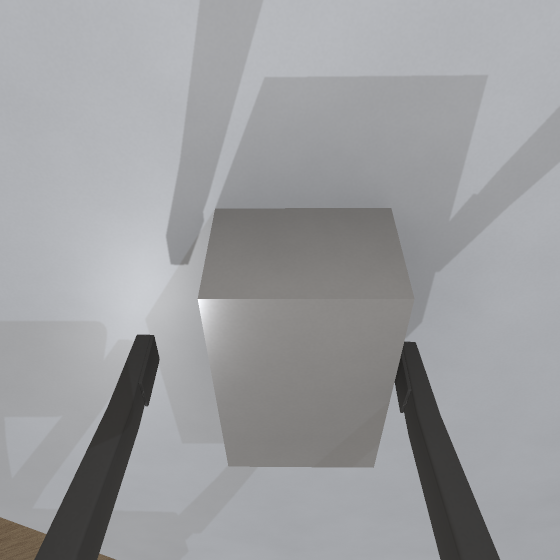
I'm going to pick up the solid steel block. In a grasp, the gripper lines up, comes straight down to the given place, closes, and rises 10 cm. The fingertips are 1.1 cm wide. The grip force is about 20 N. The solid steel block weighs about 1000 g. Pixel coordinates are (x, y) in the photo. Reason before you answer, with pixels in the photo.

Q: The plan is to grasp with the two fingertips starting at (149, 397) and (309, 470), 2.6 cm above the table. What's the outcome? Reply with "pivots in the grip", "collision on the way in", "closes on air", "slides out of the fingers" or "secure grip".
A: Way in: clear.
The fingers overlap it by 0.9 cm from their tips.
They meet a corner or a slope.
That's too steep for friction to hold.
Answer: slides out of the fingers
